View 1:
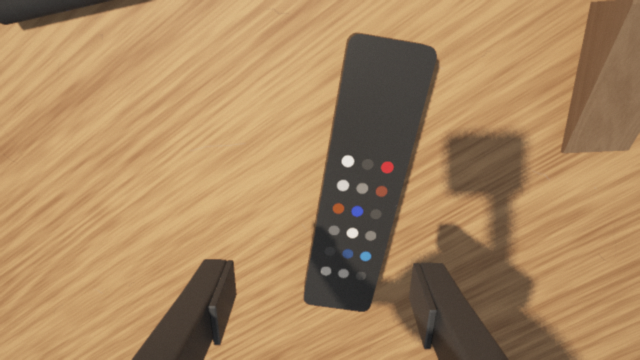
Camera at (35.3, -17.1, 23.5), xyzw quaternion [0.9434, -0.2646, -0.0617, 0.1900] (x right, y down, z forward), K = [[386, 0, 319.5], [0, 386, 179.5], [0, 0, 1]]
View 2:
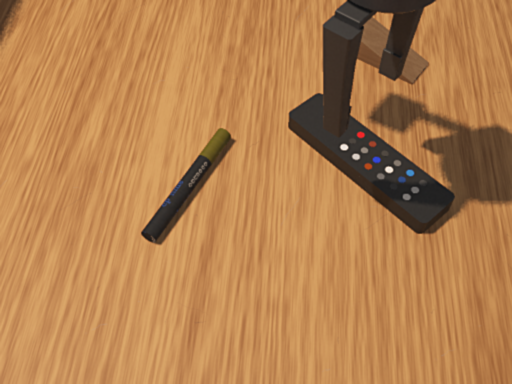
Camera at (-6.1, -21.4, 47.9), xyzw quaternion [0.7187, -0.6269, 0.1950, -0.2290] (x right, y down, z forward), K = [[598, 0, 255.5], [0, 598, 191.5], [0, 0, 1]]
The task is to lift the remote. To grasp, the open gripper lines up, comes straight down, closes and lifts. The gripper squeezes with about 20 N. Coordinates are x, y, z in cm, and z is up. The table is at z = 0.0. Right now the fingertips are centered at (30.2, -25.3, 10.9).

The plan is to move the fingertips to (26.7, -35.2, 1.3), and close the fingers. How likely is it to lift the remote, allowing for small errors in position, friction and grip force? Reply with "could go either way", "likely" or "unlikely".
unlikely

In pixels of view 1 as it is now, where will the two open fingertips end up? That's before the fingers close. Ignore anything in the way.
(306, 311) and (401, 312)

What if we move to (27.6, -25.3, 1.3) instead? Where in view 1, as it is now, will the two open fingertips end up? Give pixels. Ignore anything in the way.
(235, 201) and (344, 203)

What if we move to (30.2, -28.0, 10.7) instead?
(273, 318) and (437, 321)

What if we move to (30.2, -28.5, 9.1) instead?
(283, 300) and (432, 302)
